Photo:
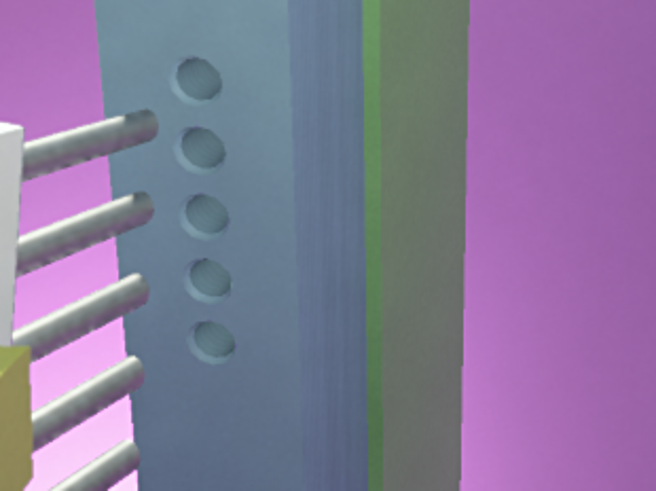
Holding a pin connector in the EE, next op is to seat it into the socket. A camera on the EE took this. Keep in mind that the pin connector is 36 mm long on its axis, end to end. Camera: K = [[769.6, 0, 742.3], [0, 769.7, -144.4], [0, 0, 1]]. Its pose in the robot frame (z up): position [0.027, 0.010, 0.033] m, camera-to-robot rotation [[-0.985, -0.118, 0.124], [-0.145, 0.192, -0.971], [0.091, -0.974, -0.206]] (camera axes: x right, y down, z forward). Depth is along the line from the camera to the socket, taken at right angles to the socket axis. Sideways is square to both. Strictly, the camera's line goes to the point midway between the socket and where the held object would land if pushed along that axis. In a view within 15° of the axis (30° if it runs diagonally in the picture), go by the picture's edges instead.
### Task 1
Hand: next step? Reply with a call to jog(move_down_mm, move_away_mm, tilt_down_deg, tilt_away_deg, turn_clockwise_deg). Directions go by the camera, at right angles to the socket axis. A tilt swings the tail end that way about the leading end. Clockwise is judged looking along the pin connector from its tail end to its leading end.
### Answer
jog(-0.9, -1.7, 19, -1, 5)
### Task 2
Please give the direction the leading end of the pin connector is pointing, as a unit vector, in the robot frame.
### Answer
[-0.16, -0.97, -0.20]
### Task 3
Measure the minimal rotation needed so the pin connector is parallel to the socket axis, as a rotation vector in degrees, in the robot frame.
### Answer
[-12, -1, 15]
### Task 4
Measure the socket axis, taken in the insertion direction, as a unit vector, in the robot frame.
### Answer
[0.09, -1.00, 0.00]
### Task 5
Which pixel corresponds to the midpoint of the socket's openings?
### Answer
[203, 217]
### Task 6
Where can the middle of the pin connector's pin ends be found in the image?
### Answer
[137, 290]
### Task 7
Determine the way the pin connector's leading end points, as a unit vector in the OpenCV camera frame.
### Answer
[0.28, 0.03, 0.96]
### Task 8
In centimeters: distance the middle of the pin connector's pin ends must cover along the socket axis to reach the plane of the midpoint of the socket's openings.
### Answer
0.83 cm
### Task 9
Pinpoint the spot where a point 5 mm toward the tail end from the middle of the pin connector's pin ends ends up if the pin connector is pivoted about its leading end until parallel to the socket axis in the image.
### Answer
[92, 331]
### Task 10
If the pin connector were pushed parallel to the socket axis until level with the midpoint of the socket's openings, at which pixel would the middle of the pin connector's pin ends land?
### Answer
[200, 232]
